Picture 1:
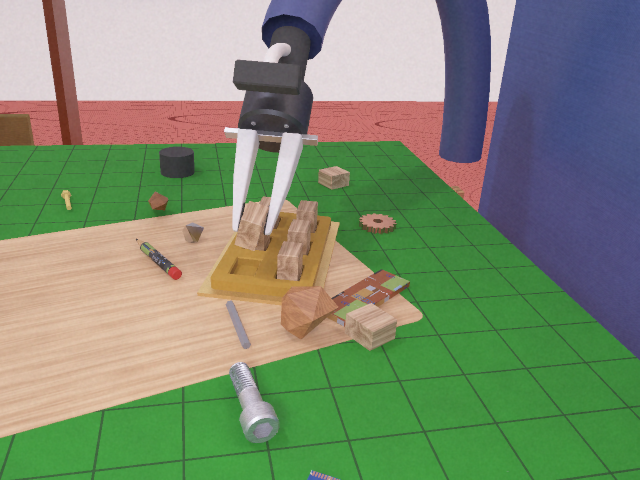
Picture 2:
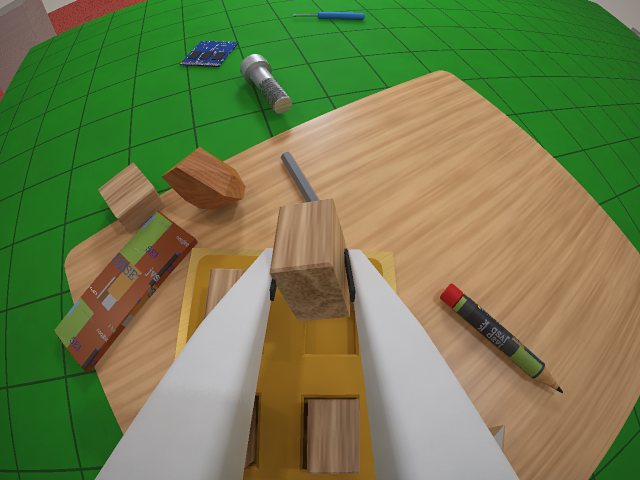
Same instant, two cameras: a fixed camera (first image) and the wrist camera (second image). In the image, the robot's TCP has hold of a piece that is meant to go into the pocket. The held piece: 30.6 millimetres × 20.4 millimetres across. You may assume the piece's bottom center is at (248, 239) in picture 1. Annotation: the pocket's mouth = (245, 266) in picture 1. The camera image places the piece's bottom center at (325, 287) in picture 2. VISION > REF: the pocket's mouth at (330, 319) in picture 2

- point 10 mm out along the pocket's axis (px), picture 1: (245, 257)
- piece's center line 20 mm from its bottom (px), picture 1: (252, 223)
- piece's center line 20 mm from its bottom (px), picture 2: (312, 257)
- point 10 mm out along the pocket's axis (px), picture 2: (331, 313)
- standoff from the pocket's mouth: 32.9 mm
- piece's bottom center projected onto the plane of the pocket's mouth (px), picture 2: (322, 311)
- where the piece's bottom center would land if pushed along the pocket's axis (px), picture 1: (248, 268)

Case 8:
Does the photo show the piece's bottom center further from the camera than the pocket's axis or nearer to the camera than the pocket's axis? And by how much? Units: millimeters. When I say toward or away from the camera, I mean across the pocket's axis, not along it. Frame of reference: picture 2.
3.6 mm further

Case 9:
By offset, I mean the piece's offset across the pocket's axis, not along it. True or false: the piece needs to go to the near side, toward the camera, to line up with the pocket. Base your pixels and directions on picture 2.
True

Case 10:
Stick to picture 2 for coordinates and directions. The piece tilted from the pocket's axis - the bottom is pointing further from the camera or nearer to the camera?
nearer

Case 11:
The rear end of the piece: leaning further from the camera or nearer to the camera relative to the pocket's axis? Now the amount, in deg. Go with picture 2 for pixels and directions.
11° further

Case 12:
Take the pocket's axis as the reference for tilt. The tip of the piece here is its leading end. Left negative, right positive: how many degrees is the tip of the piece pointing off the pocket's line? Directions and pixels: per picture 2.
17°
